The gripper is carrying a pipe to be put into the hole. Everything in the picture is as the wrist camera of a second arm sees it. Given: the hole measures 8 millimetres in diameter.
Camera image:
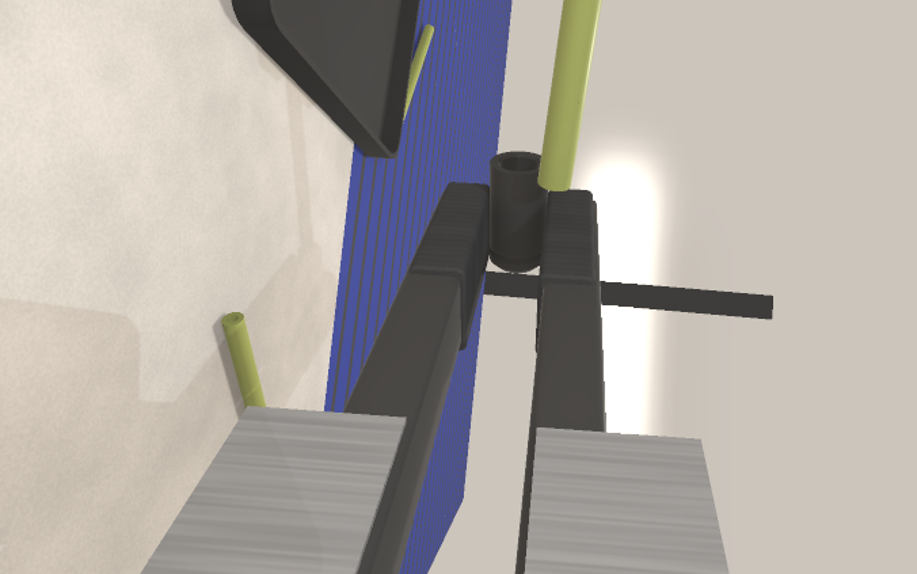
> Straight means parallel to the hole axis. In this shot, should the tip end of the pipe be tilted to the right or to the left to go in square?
It should be tilted to the right.

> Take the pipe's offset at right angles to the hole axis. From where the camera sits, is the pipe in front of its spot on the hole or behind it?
in front

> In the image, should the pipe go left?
Yes

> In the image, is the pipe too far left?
No
